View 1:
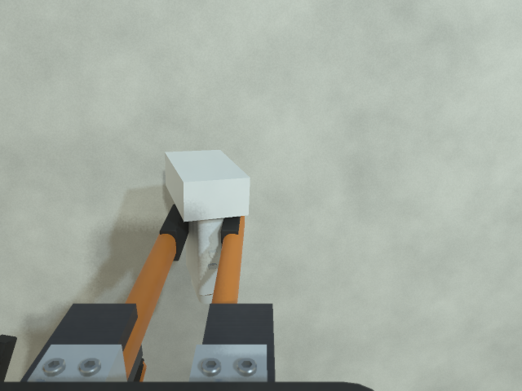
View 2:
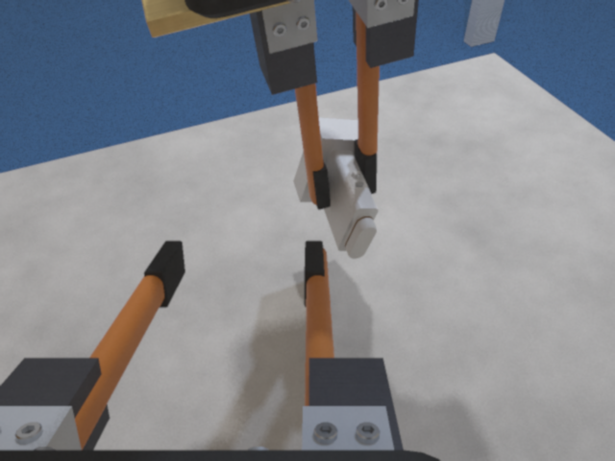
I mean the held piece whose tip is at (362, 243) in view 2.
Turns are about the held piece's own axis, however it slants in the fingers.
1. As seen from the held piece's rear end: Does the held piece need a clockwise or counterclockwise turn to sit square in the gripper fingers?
clockwise
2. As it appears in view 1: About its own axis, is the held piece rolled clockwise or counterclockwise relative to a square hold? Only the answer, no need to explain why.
counterclockwise
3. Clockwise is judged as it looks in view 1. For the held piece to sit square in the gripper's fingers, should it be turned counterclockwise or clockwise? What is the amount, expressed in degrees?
21 degrees clockwise
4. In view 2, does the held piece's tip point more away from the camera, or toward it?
toward
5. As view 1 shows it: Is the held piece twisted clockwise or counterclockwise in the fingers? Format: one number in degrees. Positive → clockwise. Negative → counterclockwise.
-21
